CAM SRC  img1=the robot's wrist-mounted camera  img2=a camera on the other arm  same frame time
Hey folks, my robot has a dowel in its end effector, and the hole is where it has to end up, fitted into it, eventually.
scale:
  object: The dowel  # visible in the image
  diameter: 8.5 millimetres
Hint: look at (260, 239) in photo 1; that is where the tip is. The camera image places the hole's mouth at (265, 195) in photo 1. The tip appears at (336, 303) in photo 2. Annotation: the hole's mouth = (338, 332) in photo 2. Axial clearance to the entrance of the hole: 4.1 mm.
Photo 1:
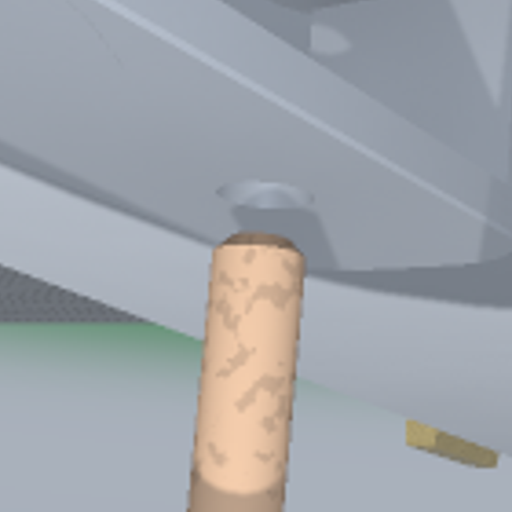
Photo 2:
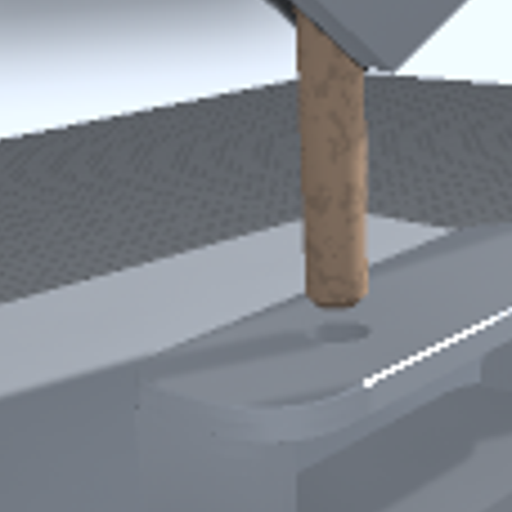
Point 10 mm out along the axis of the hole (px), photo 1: (256, 303)
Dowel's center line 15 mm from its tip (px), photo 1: (245, 403)
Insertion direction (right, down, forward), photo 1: [0.09, -0.99, 0.11]
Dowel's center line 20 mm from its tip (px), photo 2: (333, 158)
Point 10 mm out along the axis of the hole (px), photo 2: (337, 262)
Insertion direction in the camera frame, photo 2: [0.07, 0.89, 0.45]
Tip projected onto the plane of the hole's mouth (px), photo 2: (337, 332)
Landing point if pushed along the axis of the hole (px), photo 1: (264, 196)
